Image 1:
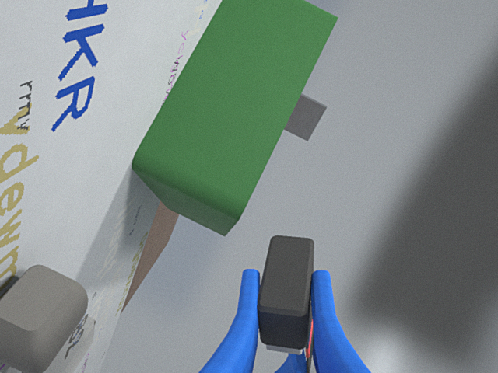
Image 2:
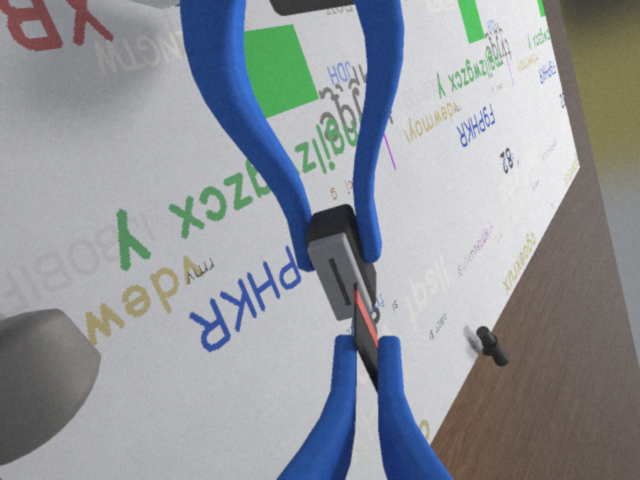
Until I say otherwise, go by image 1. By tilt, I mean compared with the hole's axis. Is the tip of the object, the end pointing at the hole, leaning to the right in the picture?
No
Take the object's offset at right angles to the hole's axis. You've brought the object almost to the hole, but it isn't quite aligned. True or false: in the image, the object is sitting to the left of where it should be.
False
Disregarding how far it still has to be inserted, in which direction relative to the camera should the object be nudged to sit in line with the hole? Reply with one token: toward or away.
toward
